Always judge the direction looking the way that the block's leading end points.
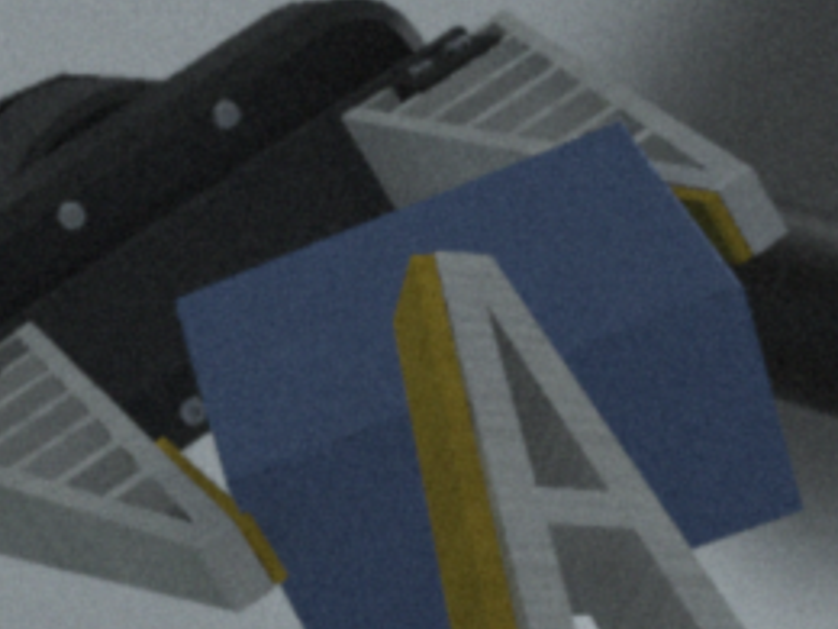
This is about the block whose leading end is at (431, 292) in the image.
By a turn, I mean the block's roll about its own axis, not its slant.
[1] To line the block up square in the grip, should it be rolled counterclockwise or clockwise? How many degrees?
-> clockwise, 18 degrees
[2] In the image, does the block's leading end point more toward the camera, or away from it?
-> toward
